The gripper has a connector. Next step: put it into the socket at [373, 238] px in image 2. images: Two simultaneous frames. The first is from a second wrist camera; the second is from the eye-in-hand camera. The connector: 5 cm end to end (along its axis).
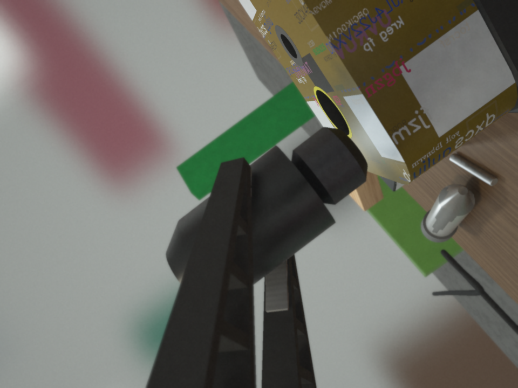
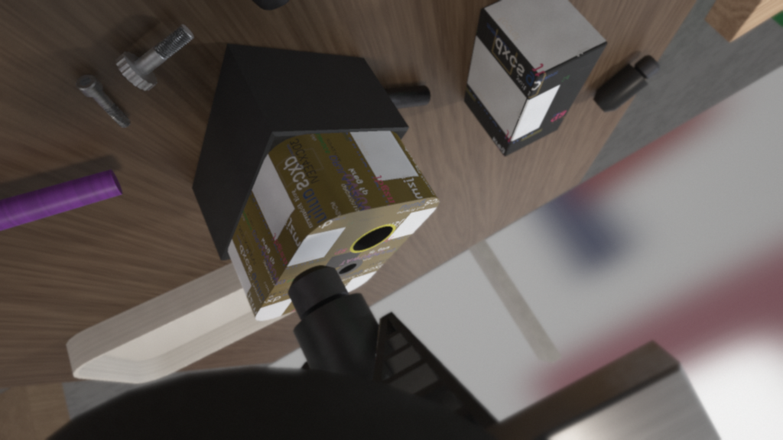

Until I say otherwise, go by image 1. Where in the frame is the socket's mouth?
(332, 112)
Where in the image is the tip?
(352, 148)
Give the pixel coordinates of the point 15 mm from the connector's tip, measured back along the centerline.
(302, 186)
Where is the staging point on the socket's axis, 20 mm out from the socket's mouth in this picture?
(281, 150)
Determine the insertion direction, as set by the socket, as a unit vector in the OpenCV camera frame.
[0.81, -0.59, -0.02]
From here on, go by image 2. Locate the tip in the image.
(309, 275)
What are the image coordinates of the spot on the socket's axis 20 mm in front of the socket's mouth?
(398, 283)
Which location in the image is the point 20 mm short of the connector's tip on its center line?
(337, 331)
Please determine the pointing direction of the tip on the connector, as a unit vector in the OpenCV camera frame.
[-0.50, -0.80, 0.34]
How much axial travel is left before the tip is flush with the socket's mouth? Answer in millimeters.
8.6 mm
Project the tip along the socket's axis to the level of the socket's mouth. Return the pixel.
(298, 252)
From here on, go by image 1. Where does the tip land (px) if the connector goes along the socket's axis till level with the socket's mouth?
(381, 126)
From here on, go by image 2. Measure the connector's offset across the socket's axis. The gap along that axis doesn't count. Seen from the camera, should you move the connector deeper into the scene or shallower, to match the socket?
Deeper
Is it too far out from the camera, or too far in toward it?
Too far in toward the camera, 22.7 mm.
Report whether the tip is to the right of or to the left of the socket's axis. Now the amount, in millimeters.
25.3 mm left
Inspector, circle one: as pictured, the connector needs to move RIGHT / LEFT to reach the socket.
Right
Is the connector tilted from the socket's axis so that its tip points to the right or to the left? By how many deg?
1.7° left
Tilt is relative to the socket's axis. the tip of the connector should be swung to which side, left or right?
right
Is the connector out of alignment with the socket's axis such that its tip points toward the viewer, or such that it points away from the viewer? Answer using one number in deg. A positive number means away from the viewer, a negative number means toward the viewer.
0.8
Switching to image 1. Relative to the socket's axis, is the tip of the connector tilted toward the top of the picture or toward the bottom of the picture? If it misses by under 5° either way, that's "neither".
neither
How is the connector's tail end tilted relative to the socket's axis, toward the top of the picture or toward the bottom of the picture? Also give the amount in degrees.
1.5° down
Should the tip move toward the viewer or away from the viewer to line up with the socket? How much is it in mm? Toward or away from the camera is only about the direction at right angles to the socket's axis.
32.2 mm away
